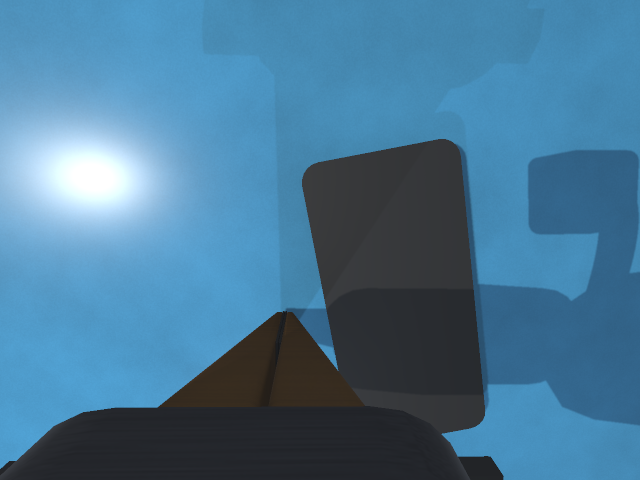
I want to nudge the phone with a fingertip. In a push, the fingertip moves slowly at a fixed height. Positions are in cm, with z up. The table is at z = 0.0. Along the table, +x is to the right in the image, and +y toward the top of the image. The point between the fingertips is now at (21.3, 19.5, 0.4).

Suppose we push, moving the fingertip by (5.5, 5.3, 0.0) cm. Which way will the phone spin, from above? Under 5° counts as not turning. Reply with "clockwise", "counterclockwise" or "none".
clockwise

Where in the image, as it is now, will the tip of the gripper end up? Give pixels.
(397, 220)
